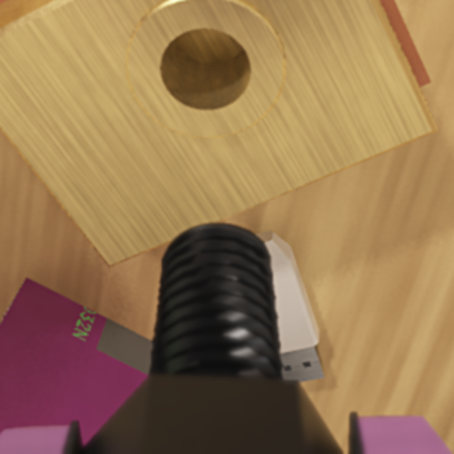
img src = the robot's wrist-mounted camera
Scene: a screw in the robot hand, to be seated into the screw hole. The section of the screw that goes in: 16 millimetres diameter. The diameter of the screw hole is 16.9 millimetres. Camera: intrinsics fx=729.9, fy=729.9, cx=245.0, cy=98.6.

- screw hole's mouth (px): (205, 70)
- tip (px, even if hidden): (216, 263)
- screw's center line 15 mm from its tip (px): (216, 347)
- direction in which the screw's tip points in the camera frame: [-0.03, -0.49, 0.87]
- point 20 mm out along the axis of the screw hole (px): (198, 125)
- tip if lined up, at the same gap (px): (187, 206)
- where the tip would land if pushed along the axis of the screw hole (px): (226, 116)
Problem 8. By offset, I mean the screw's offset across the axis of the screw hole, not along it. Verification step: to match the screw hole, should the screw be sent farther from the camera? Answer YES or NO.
NO
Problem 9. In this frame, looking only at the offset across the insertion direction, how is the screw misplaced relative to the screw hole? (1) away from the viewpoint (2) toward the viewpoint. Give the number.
1
